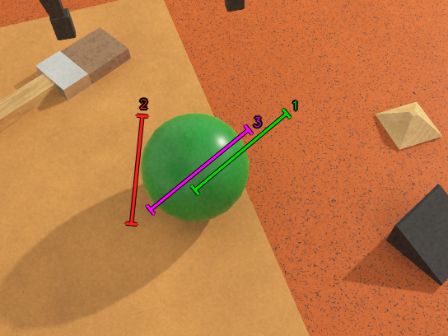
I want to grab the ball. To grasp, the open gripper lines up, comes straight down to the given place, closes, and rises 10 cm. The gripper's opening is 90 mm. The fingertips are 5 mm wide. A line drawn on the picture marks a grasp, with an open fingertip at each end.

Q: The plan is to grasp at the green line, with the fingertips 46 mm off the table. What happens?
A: A finger hits the ball on the way in.
